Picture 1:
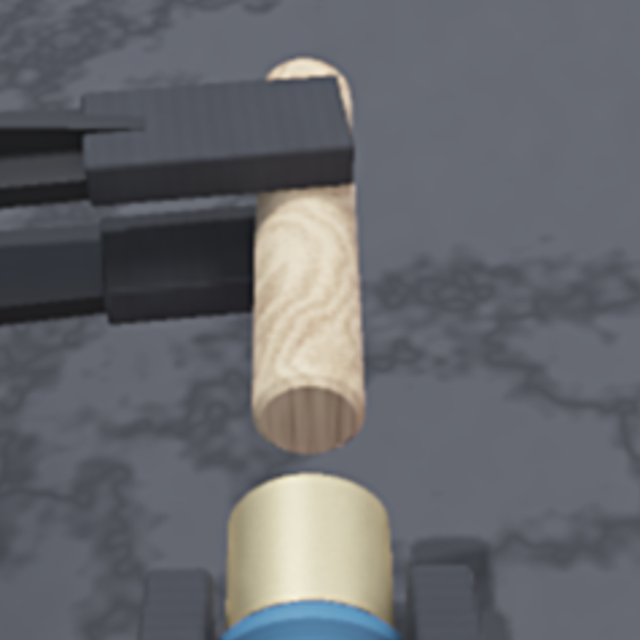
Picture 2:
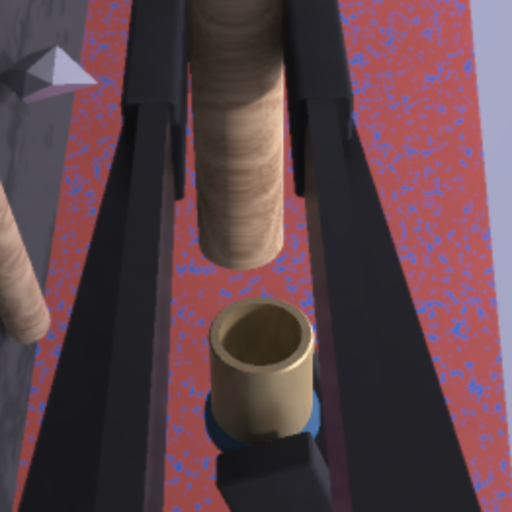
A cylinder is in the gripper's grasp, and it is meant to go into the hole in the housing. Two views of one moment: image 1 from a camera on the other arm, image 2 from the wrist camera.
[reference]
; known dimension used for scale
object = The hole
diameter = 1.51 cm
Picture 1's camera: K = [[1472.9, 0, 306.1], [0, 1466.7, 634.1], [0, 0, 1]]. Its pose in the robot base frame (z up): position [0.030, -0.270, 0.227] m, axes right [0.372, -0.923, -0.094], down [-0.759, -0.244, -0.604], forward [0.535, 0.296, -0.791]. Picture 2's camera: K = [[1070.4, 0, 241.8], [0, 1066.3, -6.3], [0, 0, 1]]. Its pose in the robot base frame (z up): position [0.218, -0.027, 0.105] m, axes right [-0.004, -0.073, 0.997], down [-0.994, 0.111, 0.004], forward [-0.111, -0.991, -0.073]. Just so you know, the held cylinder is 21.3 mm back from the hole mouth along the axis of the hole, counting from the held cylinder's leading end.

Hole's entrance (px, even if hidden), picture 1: (308, 527)
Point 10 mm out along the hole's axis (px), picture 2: (260, 293)
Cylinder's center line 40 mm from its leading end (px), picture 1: (306, 226)
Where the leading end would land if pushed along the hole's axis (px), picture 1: (310, 544)
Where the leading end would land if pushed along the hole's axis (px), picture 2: (243, 333)
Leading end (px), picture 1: (308, 420)
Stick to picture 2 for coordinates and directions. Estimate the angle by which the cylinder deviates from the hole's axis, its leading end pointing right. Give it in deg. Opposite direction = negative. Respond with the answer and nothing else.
0
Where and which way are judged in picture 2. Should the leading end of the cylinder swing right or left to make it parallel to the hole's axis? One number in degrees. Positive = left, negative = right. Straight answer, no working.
0
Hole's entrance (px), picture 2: (260, 333)
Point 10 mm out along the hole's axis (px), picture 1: (308, 466)
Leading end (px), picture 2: (240, 244)
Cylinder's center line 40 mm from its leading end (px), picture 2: (235, 49)
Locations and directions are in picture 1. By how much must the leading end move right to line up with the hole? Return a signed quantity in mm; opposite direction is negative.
-0.2
